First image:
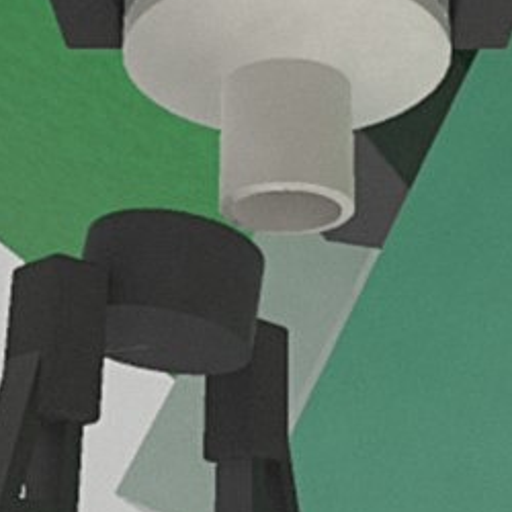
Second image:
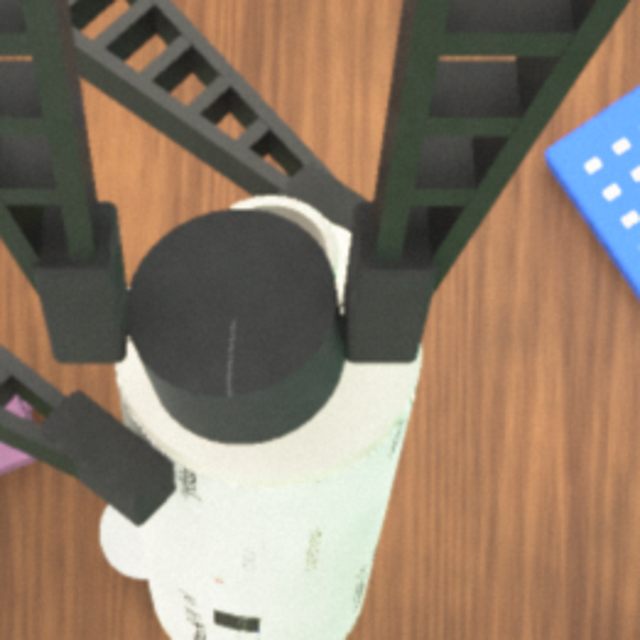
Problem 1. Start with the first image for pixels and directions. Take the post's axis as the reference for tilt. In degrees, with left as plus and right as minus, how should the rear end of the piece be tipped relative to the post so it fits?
-7.7°

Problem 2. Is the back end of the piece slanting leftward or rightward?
It slants leftward.

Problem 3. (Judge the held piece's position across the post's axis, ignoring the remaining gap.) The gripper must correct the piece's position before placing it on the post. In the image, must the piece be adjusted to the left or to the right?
To the right

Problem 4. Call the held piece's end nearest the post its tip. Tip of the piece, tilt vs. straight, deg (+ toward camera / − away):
-4.6°

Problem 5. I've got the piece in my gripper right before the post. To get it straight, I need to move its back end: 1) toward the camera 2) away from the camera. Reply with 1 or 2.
2

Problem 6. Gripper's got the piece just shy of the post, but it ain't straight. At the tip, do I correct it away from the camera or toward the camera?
Toward

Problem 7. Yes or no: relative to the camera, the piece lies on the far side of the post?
Yes
